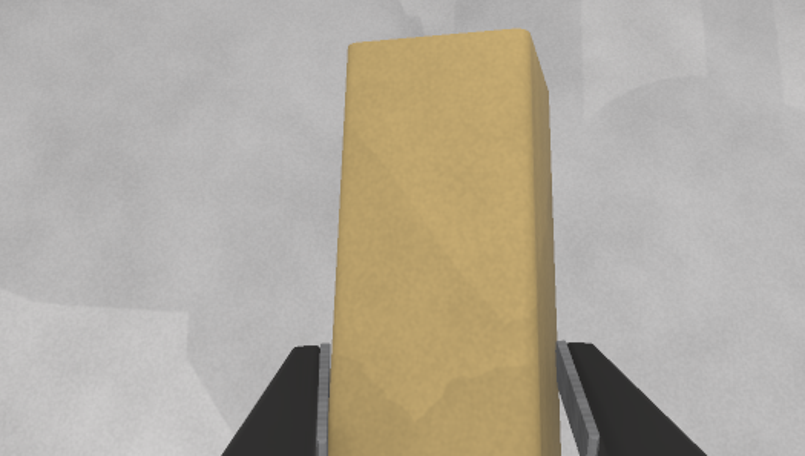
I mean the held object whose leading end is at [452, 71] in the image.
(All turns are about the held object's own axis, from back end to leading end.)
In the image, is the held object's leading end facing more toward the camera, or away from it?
away

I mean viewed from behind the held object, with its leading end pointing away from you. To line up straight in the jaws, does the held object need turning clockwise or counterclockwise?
clockwise

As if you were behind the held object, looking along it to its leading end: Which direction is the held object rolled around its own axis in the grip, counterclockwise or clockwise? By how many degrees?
counterclockwise, 17°
